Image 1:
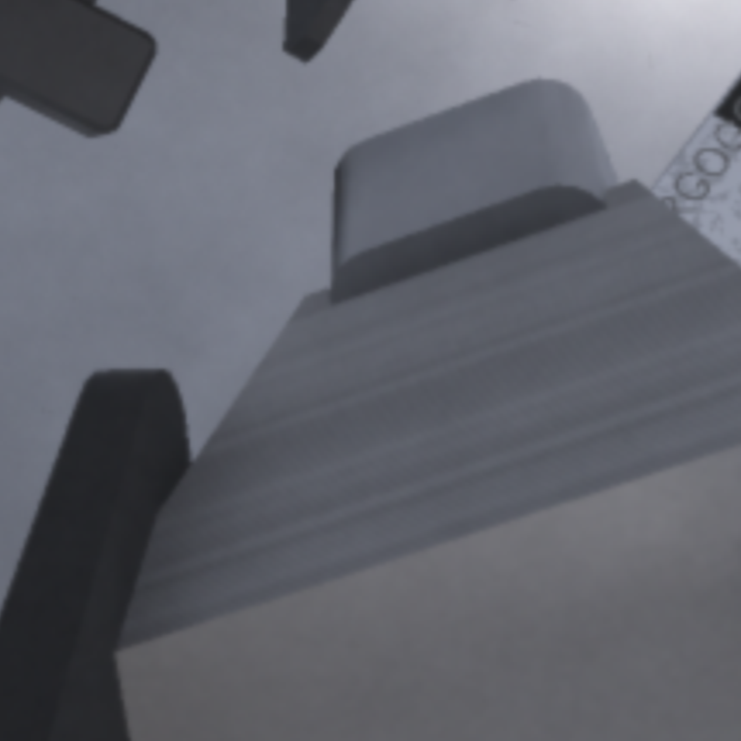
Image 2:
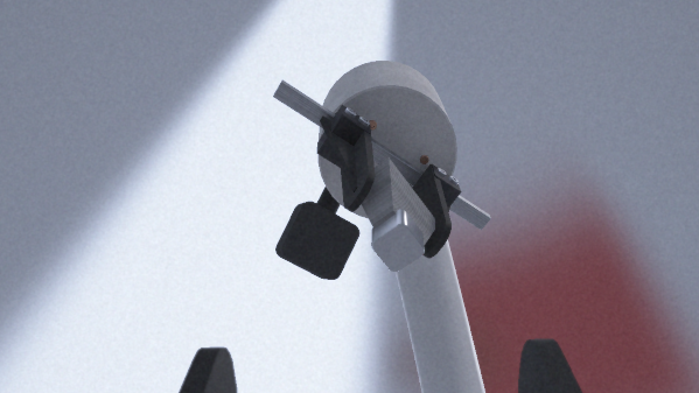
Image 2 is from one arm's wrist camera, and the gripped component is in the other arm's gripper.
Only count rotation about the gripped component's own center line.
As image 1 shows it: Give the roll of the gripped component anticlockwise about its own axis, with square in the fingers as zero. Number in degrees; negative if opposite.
19
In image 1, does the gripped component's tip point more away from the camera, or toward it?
Away
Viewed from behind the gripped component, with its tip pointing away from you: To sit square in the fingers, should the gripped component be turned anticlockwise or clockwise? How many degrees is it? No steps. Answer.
19° clockwise
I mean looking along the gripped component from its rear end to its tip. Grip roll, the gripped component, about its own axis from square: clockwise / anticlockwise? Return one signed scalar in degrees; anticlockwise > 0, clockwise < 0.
19
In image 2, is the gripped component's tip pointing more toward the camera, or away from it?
Toward
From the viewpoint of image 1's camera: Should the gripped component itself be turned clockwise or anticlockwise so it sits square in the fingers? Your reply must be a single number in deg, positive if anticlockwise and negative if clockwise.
-19
